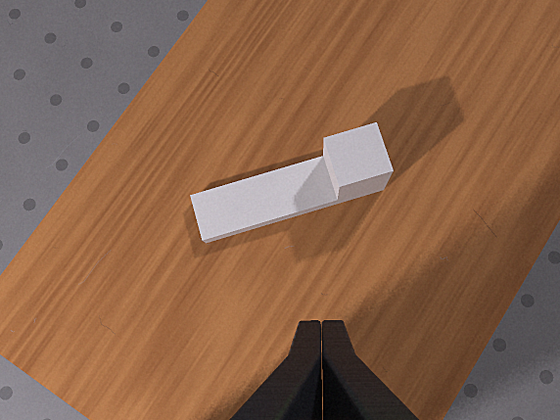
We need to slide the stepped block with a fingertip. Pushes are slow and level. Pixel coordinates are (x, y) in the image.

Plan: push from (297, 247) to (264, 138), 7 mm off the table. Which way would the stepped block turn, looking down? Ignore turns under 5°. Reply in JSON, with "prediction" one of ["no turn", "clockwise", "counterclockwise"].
{"prediction": "clockwise"}

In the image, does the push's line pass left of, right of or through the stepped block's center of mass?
Left of it

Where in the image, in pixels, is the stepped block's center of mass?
(316, 180)

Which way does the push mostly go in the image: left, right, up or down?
up
